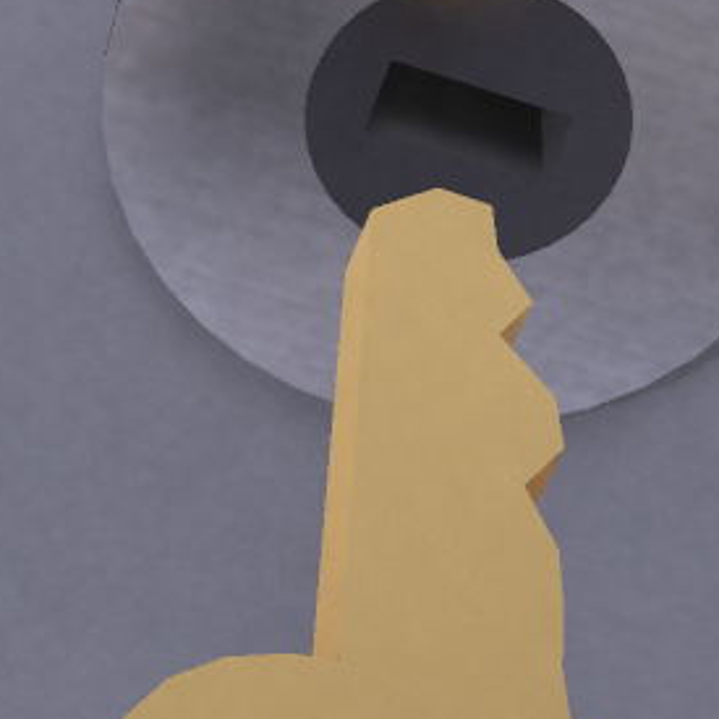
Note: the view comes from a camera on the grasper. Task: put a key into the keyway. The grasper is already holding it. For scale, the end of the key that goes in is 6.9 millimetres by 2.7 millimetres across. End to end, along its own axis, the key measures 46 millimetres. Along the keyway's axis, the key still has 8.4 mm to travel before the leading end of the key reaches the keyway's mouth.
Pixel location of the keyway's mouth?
[468, 123]

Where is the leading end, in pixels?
[451, 226]

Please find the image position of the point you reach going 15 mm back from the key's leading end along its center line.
[447, 474]

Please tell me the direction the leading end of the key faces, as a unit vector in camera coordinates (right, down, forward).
[0.00, -0.45, 0.89]

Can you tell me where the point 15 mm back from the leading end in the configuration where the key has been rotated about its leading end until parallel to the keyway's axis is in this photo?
[447, 474]

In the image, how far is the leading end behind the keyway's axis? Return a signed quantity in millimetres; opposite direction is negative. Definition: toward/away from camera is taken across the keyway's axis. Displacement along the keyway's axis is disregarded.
0

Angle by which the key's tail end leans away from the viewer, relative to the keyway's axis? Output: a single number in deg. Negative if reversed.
0.0

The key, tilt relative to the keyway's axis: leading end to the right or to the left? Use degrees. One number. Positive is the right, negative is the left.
0.0

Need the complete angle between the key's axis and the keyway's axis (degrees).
0.0
